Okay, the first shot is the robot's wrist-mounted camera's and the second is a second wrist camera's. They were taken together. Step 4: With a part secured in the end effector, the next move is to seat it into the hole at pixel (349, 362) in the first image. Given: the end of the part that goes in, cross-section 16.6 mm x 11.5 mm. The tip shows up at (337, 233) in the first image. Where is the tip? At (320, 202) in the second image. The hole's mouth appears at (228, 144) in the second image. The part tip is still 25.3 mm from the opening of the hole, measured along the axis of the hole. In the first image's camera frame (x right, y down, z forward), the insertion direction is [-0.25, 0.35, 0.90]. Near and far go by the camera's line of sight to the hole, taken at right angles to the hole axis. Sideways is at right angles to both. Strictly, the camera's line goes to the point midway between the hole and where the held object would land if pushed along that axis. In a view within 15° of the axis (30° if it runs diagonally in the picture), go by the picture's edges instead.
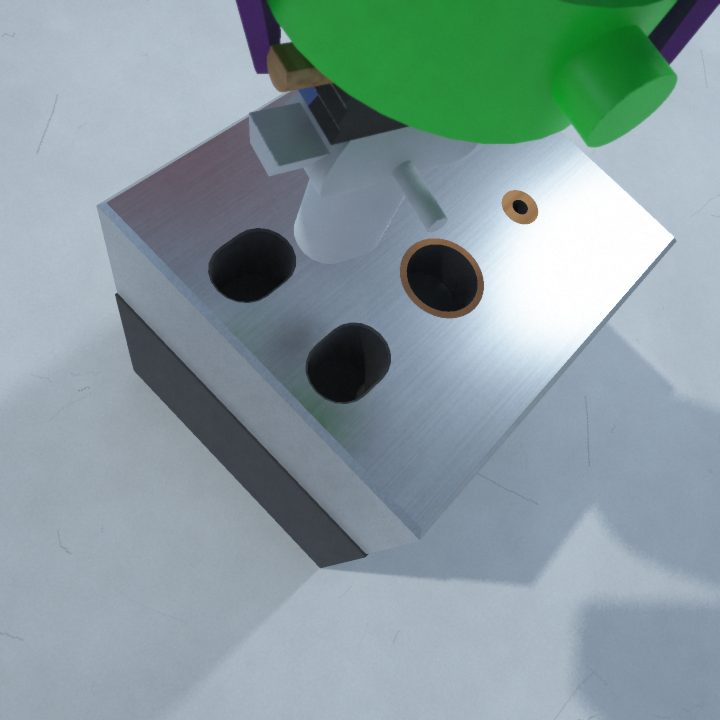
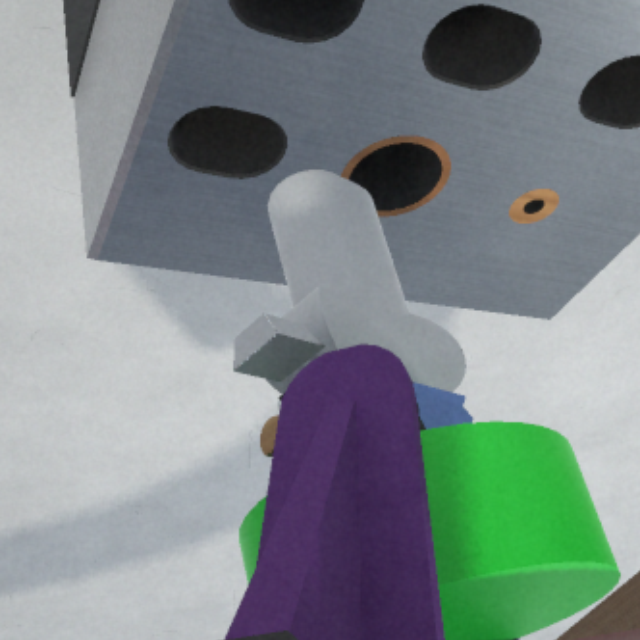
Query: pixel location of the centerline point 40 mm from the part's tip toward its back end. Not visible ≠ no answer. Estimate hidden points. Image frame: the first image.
(419, 49)
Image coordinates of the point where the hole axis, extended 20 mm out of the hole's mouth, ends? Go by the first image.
(374, 323)
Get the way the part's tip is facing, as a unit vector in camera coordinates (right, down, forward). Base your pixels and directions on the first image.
[-0.29, 0.38, 0.88]
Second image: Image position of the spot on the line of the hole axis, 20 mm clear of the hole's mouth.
(245, 239)
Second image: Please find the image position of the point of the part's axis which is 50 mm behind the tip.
(415, 526)
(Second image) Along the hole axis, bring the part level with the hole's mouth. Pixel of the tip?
(291, 76)
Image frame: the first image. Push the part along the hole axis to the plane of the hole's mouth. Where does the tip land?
(312, 296)
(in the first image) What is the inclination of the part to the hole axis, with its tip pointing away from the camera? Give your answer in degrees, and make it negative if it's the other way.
-3
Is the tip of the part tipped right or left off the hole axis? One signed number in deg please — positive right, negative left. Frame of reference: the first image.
-1
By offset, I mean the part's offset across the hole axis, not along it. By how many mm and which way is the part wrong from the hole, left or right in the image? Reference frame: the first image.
13.4 mm left
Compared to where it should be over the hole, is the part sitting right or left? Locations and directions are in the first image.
left
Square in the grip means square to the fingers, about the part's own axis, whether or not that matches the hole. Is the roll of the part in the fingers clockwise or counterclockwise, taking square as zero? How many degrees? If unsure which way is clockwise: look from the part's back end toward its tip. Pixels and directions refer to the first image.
Counterclockwise, 29 degrees
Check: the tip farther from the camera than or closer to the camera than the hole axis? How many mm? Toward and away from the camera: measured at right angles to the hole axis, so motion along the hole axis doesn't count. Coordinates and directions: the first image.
Farther, 9.8 mm
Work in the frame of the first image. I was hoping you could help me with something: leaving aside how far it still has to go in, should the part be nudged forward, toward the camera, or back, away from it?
forward
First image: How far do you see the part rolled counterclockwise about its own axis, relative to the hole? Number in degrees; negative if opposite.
-17
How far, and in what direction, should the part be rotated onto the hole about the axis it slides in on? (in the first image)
17 degrees counterclockwise
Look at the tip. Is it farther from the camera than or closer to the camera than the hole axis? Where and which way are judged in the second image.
Closer
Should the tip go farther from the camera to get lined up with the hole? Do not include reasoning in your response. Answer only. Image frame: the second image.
Yes
